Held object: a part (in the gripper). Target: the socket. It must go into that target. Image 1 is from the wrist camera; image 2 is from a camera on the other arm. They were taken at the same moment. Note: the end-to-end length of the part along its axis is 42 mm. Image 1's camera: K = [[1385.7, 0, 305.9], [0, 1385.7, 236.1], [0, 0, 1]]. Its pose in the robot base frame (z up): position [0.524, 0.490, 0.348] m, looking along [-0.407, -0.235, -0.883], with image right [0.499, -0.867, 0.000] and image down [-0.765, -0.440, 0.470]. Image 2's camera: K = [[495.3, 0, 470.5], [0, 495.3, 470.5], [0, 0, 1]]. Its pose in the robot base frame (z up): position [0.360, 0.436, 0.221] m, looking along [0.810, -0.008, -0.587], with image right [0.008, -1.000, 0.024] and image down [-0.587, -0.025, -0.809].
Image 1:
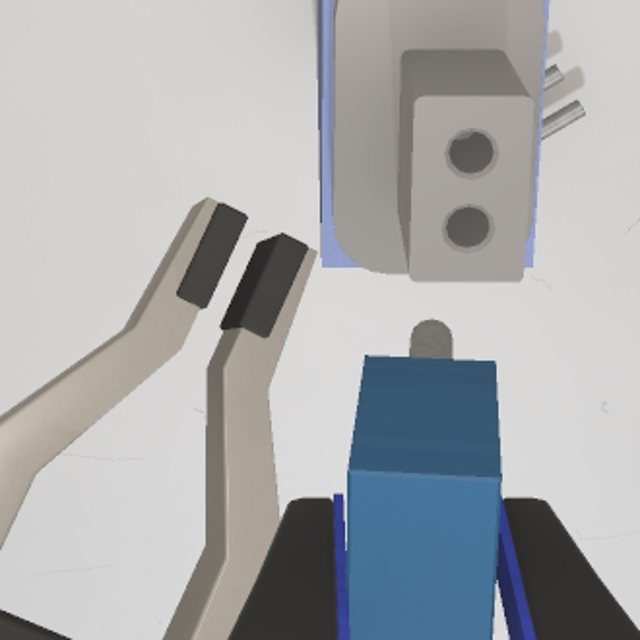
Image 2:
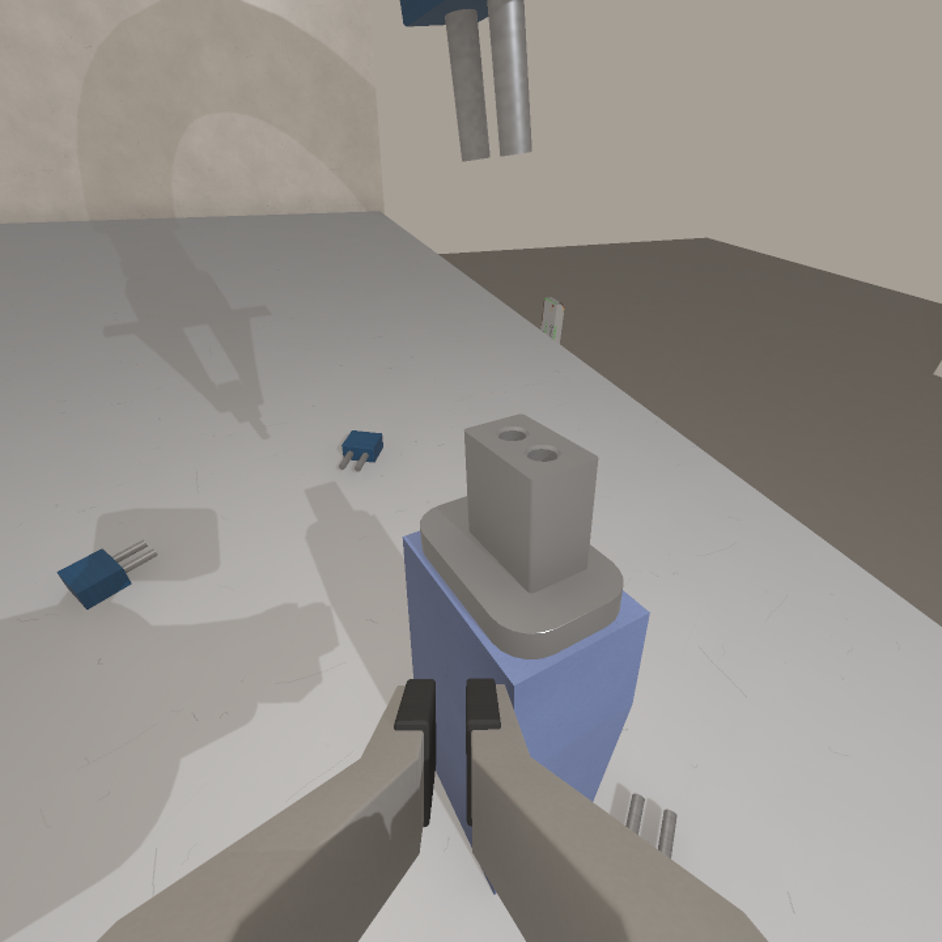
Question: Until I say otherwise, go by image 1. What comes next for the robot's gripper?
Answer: Swing the part's back end 6 degrees to the right, pivoting on its tip. Shift the part 11.4 mm to the right and 1.7 mm toward the viewer. Then push it straight in.

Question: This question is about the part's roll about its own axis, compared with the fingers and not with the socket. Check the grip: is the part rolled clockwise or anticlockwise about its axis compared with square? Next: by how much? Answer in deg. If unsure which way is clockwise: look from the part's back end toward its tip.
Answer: 0 degrees
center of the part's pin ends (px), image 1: (430,385)
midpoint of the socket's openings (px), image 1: (470,191)
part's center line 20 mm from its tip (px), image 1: (425,474)
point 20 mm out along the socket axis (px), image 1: (486,238)
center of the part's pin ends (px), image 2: (494,157)
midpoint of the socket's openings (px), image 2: (526,442)
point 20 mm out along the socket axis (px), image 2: (528,357)
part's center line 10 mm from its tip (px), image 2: (488,77)
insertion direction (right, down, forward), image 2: [0.04, 0.87, 0.49]
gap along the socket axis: 55.4 mm
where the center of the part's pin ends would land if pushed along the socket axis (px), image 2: (498,463)
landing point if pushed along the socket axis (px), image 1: (399,220)

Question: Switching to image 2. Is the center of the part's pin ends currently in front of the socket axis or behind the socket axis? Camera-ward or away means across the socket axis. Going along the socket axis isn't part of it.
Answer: in front
